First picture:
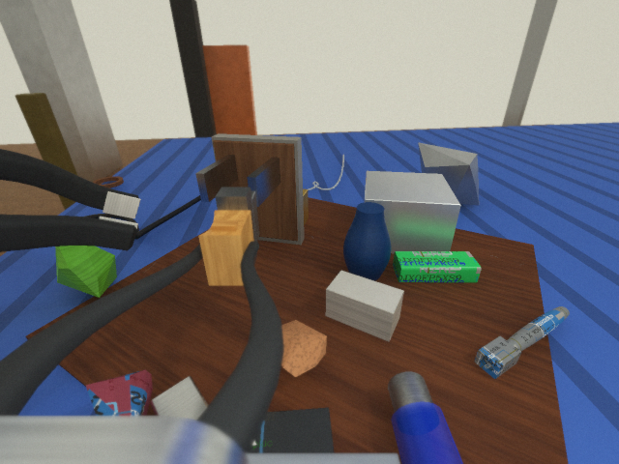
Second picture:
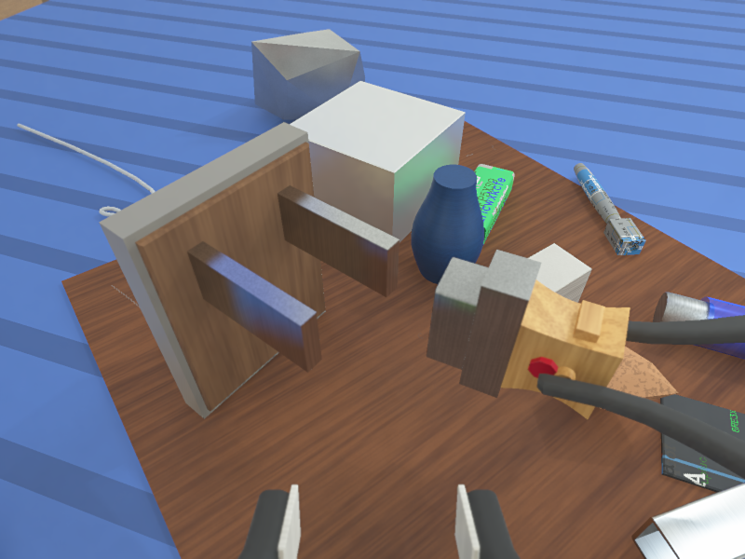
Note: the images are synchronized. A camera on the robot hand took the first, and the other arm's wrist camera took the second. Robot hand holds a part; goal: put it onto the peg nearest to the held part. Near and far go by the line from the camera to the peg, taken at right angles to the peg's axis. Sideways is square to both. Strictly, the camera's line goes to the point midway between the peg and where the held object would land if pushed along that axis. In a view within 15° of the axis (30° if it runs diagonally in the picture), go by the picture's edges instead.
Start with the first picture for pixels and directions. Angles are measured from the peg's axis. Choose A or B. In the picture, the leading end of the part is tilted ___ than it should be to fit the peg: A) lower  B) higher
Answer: B
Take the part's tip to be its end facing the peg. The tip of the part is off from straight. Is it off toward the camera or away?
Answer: away
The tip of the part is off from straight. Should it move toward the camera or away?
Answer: toward
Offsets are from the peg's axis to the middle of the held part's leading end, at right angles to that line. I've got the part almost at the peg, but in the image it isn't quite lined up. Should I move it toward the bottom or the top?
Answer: top
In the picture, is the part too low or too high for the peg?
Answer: It's too low in the picture.
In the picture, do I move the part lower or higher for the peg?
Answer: Move it higher in the picture.
